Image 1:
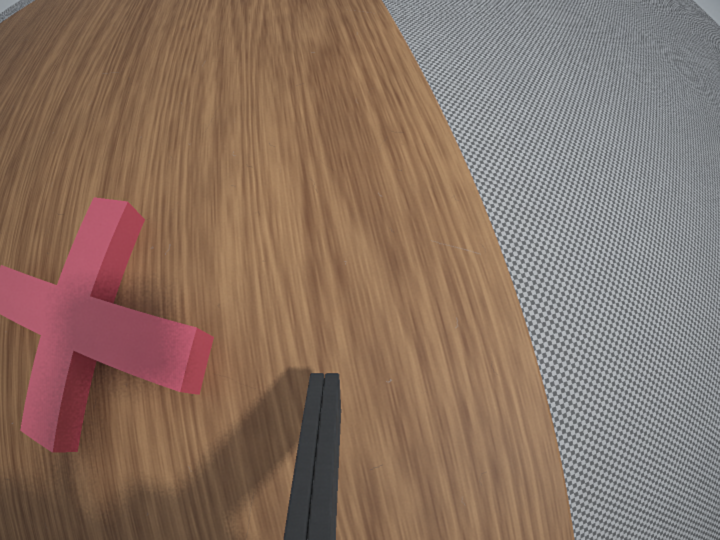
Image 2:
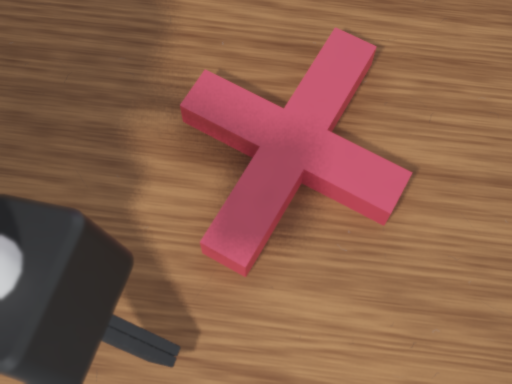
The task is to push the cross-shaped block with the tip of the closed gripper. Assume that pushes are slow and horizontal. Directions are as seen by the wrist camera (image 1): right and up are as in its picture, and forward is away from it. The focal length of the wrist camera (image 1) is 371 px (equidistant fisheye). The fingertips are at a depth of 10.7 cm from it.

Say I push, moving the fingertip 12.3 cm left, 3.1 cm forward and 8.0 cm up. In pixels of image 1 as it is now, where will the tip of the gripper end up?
(81, 178)

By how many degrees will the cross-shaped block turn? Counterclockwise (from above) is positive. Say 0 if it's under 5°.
52

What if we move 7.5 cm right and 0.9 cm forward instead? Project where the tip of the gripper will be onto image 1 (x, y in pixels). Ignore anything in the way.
(543, 373)

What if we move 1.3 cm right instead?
(371, 391)
